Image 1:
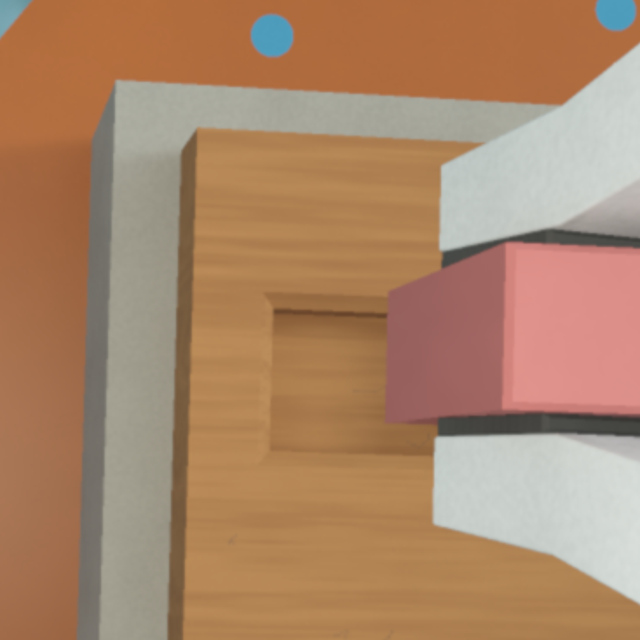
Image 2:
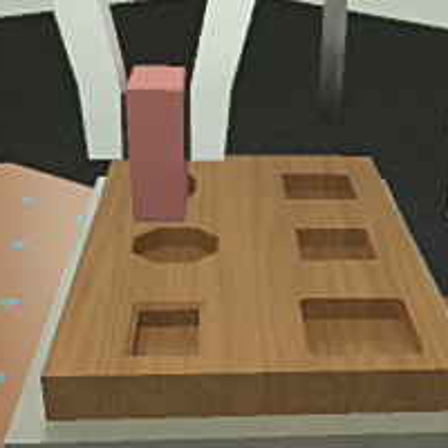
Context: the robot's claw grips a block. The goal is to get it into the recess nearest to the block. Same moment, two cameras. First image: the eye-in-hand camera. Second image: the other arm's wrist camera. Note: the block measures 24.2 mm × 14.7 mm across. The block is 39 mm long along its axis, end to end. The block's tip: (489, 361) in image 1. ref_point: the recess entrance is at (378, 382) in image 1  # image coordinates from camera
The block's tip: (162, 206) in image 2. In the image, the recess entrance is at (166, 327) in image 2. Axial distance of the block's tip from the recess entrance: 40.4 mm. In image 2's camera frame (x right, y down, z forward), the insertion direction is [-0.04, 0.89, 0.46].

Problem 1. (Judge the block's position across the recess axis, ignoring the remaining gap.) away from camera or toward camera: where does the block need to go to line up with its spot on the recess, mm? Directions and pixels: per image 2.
toward camera, 2 mm

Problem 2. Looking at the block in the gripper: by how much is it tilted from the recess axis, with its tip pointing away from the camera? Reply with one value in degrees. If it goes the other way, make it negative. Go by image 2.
0

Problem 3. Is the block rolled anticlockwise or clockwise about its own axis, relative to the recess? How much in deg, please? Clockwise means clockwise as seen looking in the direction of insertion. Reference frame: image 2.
0 degrees

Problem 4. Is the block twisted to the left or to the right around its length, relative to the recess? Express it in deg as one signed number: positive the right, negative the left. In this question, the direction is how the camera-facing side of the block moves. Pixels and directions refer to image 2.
0

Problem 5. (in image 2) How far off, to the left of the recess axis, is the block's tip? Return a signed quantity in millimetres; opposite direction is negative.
0
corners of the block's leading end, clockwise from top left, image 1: (392, 298), (588, 306), (586, 424), (389, 417)
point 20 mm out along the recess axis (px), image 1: (421, 373)
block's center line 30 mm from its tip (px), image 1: (599, 338)
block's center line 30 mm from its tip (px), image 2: (158, 106)
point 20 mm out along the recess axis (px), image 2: (164, 270)
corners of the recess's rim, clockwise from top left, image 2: (138, 304), (199, 304), (197, 351), (130, 352)
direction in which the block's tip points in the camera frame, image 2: [-0.04, 0.89, 0.45]
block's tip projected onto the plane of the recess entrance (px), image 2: (167, 324)
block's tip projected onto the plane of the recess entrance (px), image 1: (390, 382)

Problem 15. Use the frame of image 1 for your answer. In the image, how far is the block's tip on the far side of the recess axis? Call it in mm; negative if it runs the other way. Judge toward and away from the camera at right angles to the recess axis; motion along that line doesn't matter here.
2
